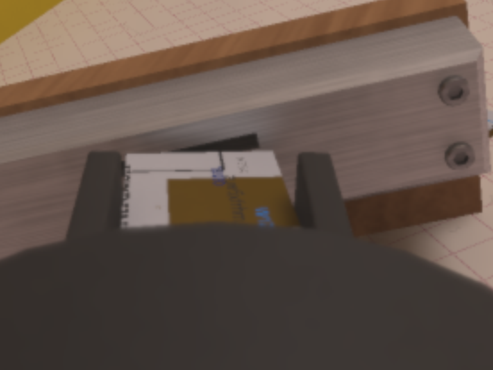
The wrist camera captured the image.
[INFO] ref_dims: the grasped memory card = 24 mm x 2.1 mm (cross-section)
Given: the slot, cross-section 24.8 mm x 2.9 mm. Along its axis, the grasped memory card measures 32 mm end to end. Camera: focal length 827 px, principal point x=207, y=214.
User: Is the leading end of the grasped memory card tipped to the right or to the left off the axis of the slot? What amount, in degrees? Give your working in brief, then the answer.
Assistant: Leading end at x=199, y=158
20 mm back along its center line: x=207, y=209
If it were straight, that would be at x=198, y=221
The difference has a component of 8.1 px to the right
At about 6.98 px/mm, that's 8.1 / 6.98 = 1.2 mm
Its rear end leans asin(1.2 / 20) = 3° that way, so its leading end points to the left
=> left, 3°

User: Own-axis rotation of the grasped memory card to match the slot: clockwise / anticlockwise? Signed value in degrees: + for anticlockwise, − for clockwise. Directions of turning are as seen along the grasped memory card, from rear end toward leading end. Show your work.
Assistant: Across its leading end, its midline runs from x=126, y=159 to x=272, y=156
Matched to the slot, that would run from x=129, y=175 to x=270, y=140
So it's rolled about 14° clockwise
=> 14

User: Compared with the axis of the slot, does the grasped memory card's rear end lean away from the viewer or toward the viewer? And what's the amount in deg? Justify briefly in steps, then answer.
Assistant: If it were straight, the grasped memory card would be seen about 27° from end-on
It's seen about 22° from end-on
Its rear end leans 27 - 22 = 5° toward the viewer, so its leading end points away from the viewer
=> toward, 5°
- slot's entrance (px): x=185, y=155
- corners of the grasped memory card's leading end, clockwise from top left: x=126, y=153, x=272, y=150, x=272, y=162, x=126, y=165
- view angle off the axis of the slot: 27°
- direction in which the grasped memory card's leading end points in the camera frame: [-0.06, -0.43, 0.90]
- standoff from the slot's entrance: 2.9 mm
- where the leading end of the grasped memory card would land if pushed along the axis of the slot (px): x=199, y=150
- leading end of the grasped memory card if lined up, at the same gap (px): x=185, y=163
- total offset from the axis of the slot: 2.6 mm
